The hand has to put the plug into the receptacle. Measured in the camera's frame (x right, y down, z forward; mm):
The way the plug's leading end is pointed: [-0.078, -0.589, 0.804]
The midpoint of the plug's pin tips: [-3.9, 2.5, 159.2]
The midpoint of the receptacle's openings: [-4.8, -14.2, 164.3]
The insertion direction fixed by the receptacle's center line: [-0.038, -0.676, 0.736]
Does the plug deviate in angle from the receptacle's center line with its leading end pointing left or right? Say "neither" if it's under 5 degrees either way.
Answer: neither

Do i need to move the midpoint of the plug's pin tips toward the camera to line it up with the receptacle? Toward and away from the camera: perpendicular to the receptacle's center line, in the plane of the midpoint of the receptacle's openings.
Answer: yes

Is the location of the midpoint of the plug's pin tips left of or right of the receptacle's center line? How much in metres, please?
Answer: right, 0.0003 m

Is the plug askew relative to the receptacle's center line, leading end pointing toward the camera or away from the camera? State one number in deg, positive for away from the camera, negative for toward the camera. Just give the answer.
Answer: 6
